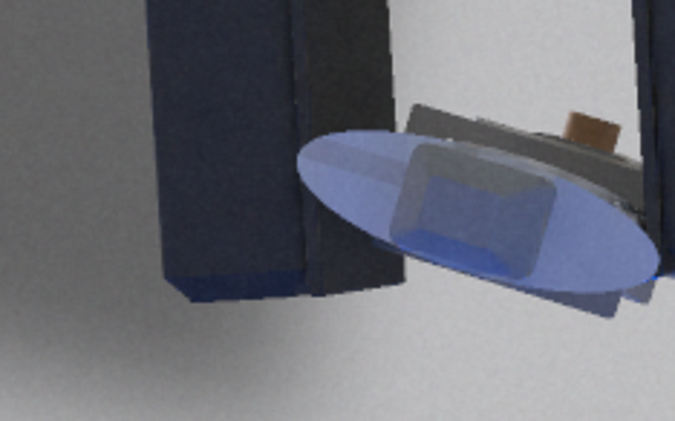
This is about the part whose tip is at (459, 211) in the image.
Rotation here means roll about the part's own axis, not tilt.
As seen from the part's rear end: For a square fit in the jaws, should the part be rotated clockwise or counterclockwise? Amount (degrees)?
clockwise, 20.5 deg
